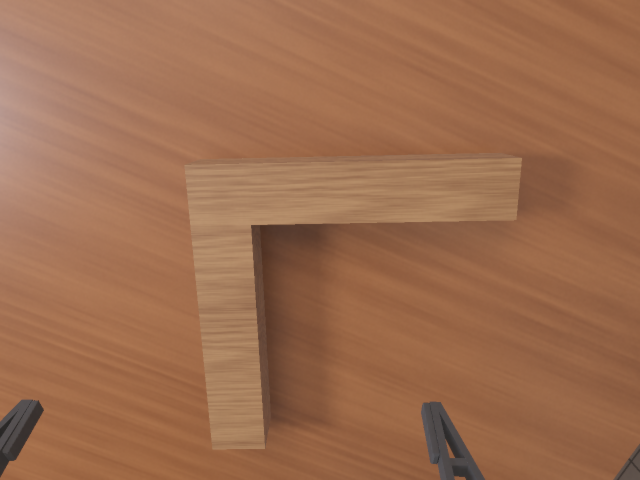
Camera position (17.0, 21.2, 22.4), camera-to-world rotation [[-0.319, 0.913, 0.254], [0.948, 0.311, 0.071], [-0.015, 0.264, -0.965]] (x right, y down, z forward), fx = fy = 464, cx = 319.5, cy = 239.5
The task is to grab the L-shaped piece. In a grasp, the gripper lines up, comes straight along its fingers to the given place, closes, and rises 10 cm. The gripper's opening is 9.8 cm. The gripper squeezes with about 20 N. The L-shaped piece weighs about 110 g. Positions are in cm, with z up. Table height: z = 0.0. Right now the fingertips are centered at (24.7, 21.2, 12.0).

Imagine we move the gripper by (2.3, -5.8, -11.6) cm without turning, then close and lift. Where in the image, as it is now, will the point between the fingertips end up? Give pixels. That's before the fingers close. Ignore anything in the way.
(153, 269)

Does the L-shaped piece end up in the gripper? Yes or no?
No
